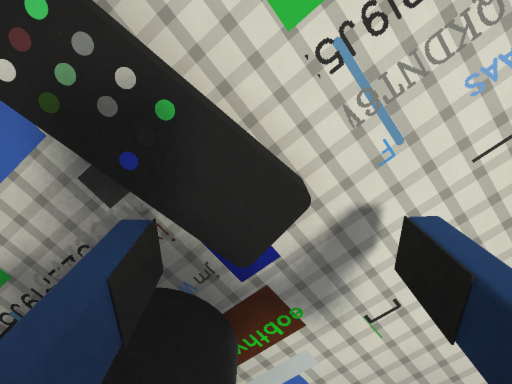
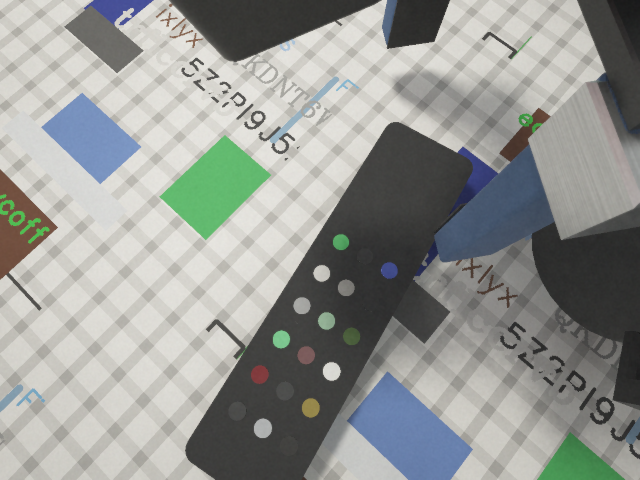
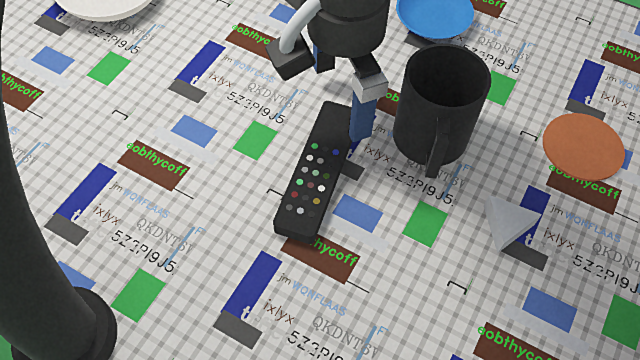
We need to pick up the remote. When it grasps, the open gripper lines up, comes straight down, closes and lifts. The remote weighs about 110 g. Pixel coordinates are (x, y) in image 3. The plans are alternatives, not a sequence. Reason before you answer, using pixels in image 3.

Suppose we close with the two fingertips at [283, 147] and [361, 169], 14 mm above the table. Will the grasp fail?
Way in: clear.
The fingers overlap it by 4 mm from their tips.
Width at the pads: 44 mm
Once gripped, the pads press on it head-on.
Weight: about 110 g
Center of mass: [319, 168], 10 mm horizontally from the middle of where it's gripped
The pads can hold that.
Answer: No

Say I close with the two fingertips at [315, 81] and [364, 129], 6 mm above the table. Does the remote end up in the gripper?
Way in: clear.
The fingers overlap it by 12 mm from their tips.
They only catch its edge, so the first finger pushes it aside.
Answer: No

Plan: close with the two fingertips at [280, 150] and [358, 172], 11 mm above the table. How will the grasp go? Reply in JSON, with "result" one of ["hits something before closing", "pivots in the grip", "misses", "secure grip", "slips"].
Way in: clear.
The fingers overlap it by 7 mm from their tips.
Width at the pads: 44 mm
Once gripped, the pads press on it head-on.
Weight: about 110 g
Center of mass: [319, 168], 7 mm horizontally from the middle of where it's gripped
The pads can hold that.
Answer: {"result": "secure grip"}

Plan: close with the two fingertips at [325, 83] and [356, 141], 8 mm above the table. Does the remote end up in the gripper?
Way in: a finger hits the remote at [348, 139].
Answer: No

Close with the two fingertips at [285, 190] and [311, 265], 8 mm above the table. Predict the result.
Way in: a finger hits the remote at [293, 183].
Answer: A finger hits the remote on the way in.
